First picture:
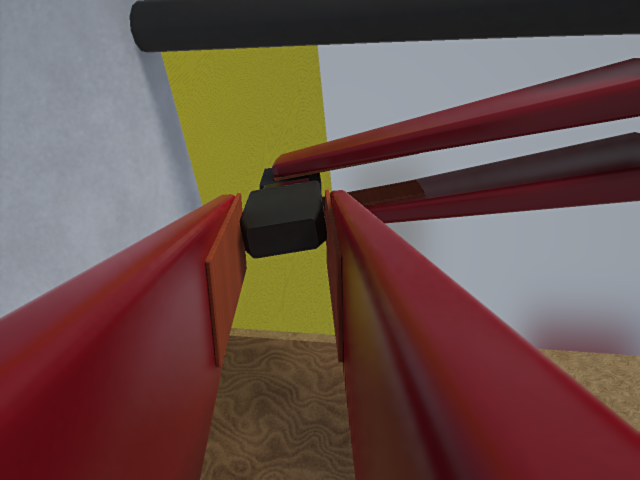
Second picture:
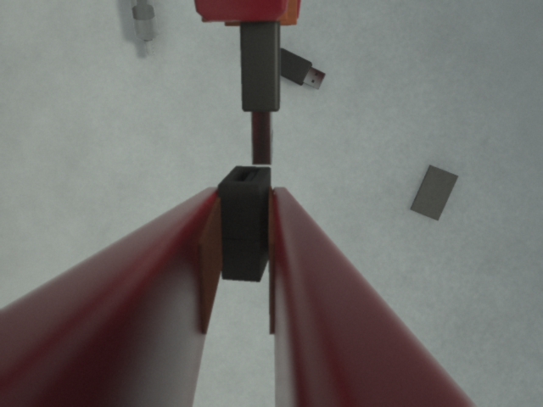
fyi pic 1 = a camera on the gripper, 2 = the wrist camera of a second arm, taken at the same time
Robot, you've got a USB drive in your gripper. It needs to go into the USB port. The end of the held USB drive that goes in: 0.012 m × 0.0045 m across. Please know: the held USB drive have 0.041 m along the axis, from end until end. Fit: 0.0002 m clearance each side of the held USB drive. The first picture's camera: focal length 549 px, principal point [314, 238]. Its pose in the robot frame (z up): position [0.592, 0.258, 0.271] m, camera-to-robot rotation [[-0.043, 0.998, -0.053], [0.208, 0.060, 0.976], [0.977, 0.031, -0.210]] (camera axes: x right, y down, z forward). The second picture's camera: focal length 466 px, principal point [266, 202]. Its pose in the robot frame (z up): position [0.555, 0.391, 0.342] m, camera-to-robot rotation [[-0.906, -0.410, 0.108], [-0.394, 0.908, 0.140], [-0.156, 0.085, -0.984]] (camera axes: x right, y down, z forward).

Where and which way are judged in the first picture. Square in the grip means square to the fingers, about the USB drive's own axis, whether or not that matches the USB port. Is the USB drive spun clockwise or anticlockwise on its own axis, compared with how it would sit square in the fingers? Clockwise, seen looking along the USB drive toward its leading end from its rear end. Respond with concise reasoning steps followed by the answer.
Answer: Across its leading end, its midline runs from [265, 193] to [310, 185]
Square in the fingers, that would run from [265, 190] to [310, 188]
So it's rolled about 7° anticlockwise
Answer: anticlockwise
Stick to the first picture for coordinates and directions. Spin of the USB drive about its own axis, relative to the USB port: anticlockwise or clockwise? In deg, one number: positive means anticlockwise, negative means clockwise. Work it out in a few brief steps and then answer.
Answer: Across its leading end, its midline runs from [265, 193] to [310, 185]
Matched to the USB port, that would run from [265, 190] to [310, 188]
So it's rolled about 7° anticlockwise
Answer: 7
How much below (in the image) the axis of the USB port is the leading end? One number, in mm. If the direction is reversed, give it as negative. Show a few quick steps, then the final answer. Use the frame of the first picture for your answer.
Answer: Leading end at [287, 189], USB port at [291, 200]
Gap along the axis ≈ 3.6 mm
Pushed straight in, it lands at [288, 186]
Its miss has a component of 14.3 px toward the top of the picture
Scale that way ≈ 3.59 px/mm
Offset = 14.3 / 3.59 = 4.0 mm
Answer: -4.0
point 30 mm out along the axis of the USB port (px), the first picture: [288, 234]
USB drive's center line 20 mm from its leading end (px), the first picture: [285, 209]
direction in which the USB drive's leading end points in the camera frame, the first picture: [-0.02, -0.31, 0.95]
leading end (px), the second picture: [262, 159]
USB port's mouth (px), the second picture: [245, 174]
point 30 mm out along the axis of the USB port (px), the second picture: [242, 40]
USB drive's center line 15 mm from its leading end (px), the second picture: [262, 93]
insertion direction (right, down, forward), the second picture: [0.01, 0.95, 0.31]
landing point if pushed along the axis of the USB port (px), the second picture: [263, 174]
